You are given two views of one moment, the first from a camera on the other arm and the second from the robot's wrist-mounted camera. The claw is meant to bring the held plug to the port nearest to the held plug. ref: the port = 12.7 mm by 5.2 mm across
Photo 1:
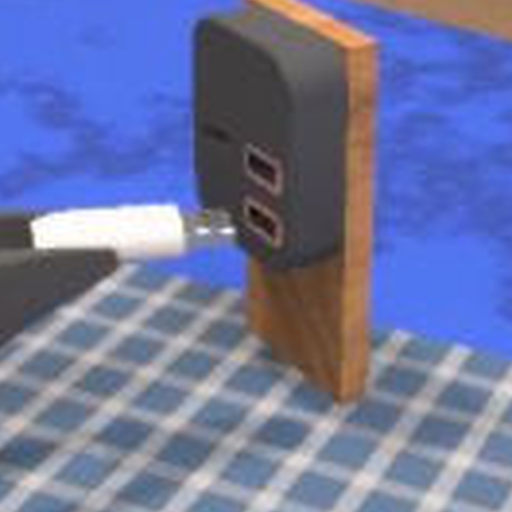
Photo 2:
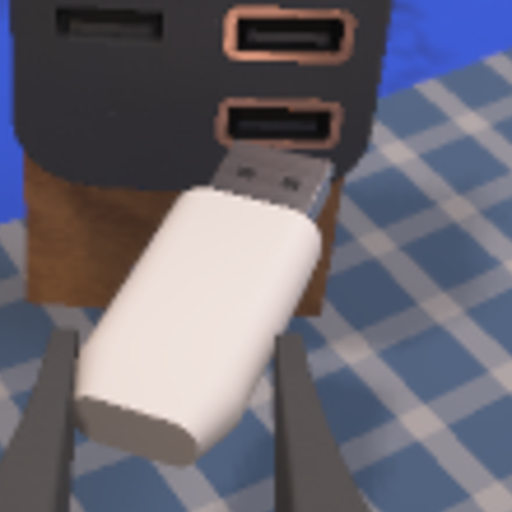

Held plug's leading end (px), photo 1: (230, 227)
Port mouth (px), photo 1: (263, 222)
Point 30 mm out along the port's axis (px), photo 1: (149, 254)
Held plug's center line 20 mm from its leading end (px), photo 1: (143, 234)
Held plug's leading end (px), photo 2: (283, 164)
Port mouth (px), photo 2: (279, 124)
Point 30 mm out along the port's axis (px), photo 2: (291, 299)
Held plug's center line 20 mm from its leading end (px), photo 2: (224, 272)
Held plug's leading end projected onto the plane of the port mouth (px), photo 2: (279, 117)
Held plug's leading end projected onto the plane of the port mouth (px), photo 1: (263, 217)
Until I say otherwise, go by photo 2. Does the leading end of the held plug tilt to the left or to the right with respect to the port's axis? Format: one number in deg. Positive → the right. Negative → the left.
20
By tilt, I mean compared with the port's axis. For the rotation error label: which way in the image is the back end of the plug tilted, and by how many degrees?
Left, 20°
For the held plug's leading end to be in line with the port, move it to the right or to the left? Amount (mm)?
0.1 mm left
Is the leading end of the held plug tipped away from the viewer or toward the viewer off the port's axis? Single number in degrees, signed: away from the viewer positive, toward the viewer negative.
4
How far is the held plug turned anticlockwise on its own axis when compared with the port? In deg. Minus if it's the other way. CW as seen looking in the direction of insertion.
2
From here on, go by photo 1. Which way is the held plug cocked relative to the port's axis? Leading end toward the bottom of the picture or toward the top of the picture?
Down
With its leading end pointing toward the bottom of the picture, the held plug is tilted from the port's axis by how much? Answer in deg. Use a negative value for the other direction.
11
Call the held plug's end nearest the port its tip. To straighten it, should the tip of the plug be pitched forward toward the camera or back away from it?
The tip should be pitched back away from the camera.
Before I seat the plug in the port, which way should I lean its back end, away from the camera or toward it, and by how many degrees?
Toward the camera, by 18 degrees.
